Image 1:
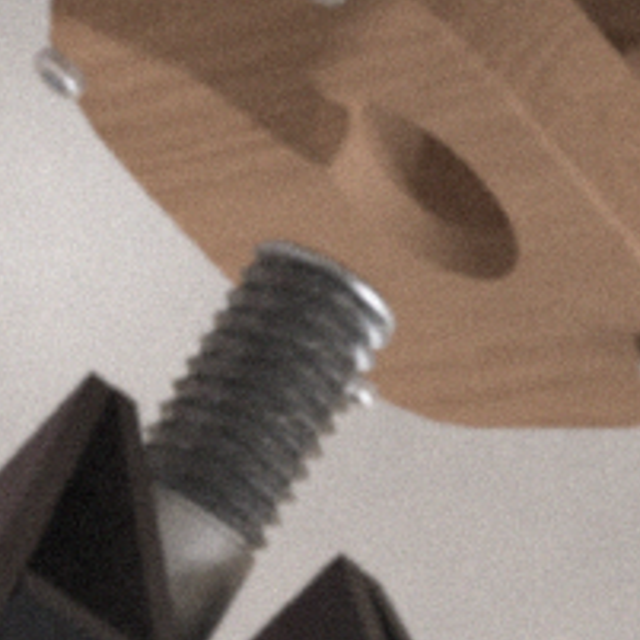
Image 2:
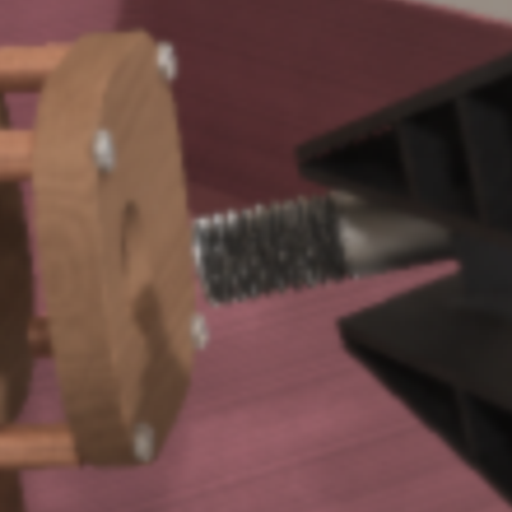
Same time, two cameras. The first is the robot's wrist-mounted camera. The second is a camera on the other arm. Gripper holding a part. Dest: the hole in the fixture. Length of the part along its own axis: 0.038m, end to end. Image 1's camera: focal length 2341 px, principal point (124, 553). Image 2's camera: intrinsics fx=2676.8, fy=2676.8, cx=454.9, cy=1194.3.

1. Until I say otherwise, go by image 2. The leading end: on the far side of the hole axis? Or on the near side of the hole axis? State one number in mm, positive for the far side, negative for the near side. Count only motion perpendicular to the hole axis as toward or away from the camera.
1.6

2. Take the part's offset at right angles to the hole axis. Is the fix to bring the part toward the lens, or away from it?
Toward the lens, 1.6 mm.

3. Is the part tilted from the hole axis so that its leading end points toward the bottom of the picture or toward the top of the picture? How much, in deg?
9° down

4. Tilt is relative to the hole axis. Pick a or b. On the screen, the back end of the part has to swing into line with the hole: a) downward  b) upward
a

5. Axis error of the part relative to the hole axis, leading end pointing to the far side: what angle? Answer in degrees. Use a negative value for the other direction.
3

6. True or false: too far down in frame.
False

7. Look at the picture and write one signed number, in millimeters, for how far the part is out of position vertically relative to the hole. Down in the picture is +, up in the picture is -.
-0.6 mm
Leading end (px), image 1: (327, 284)
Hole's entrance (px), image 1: (413, 191)
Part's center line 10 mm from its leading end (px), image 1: (244, 423)
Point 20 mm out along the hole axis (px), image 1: (209, 437)
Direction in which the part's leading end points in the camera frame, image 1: [0.51, -0.84, 0.18]
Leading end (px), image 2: (203, 264)
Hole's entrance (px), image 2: (136, 273)
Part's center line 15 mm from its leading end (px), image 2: (332, 237)
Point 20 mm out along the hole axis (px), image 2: (313, 265)
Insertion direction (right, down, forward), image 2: [-0.99, 0.00, 0.10]
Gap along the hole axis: 7.4 mm
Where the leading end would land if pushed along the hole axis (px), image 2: (139, 266)
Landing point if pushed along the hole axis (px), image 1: (401, 195)

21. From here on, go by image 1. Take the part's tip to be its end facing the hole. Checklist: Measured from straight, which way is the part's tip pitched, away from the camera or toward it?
The tip is pitched 3° toward the camera.
